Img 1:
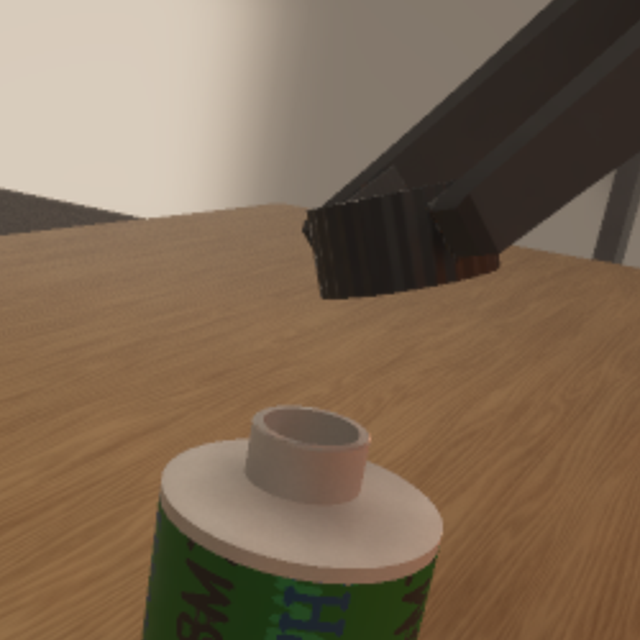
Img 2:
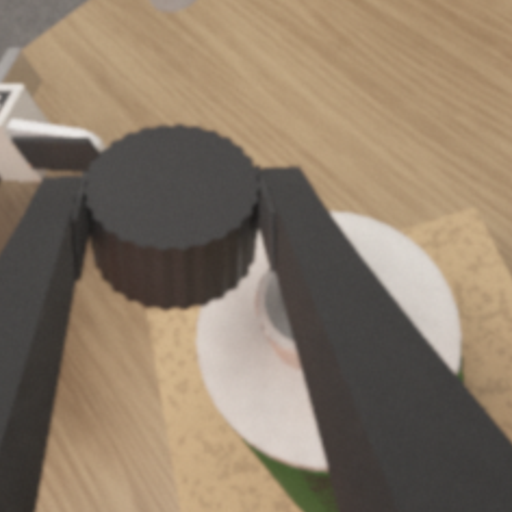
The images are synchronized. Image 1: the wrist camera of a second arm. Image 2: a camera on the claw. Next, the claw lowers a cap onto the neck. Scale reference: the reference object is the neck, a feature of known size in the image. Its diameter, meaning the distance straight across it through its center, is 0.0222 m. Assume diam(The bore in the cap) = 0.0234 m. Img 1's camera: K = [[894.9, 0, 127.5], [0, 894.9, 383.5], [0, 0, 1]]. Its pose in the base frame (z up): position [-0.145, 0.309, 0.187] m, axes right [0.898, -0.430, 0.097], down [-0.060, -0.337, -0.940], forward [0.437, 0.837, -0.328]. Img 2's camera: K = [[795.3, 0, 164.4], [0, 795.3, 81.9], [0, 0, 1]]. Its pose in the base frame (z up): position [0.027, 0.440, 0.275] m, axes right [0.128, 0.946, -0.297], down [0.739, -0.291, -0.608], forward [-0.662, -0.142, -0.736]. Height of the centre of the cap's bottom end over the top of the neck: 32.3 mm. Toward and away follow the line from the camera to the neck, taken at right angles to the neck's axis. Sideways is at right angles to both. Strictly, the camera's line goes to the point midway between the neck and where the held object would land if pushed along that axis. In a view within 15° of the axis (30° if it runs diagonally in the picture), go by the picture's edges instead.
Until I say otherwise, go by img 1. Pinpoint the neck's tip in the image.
(311, 426)
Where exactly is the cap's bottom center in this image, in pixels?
(407, 282)
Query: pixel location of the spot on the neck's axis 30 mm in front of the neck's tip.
(339, 270)
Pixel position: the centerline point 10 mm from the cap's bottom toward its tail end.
(398, 219)
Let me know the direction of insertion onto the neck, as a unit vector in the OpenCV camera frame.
[-0.10, 0.94, 0.33]
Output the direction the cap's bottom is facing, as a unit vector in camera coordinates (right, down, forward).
[0.20, 0.97, 0.15]
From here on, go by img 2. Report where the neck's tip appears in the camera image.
(310, 298)
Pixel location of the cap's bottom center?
(174, 242)
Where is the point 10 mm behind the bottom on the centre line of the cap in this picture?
(172, 200)
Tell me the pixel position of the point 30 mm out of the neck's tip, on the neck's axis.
(281, 224)
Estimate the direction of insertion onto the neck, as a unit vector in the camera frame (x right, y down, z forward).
[0.30, 0.61, 0.74]
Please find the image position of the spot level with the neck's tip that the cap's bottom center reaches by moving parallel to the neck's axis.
(221, 317)
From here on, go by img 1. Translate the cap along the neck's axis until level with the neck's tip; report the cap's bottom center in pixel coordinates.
(370, 465)
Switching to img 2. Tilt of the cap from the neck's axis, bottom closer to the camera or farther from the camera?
Closer
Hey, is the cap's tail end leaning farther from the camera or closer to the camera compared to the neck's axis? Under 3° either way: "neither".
Farther
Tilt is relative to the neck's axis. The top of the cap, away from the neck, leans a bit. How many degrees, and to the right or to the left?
19° to the right
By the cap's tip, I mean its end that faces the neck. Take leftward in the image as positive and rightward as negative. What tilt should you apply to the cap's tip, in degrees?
-19°
